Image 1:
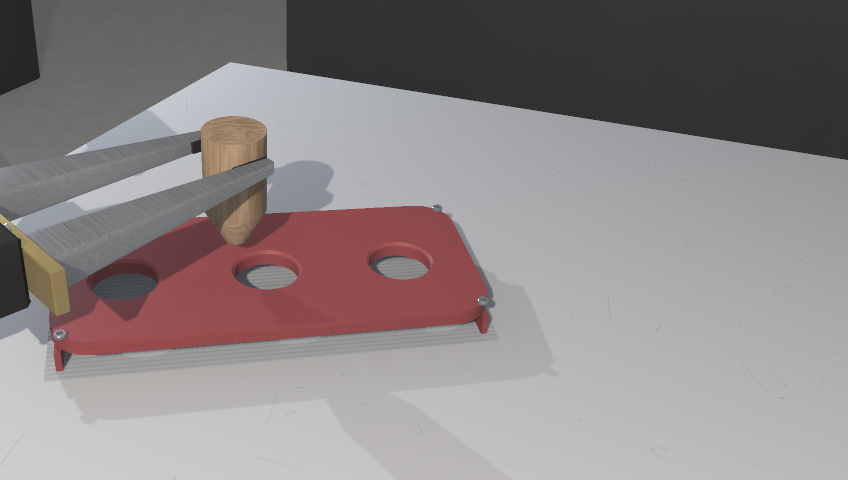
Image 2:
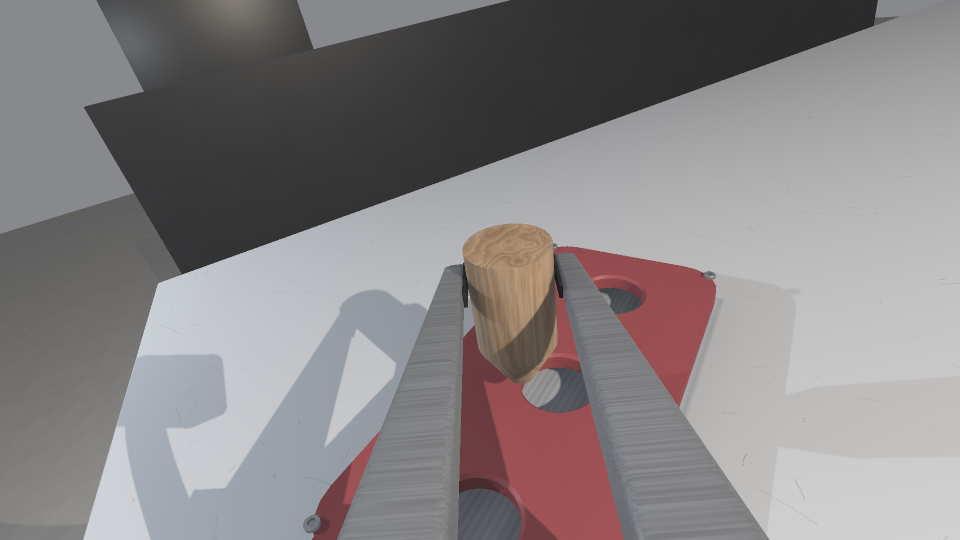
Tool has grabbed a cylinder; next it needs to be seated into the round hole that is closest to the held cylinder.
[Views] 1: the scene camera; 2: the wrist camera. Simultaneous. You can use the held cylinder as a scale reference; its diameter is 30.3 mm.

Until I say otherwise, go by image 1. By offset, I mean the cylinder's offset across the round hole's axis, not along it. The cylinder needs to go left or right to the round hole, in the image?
Right

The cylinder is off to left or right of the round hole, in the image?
Left

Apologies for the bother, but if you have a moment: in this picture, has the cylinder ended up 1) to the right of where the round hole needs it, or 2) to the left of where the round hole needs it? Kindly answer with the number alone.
2

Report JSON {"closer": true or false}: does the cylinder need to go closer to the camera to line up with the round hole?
{"closer": true}

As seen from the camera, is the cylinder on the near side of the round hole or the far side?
far
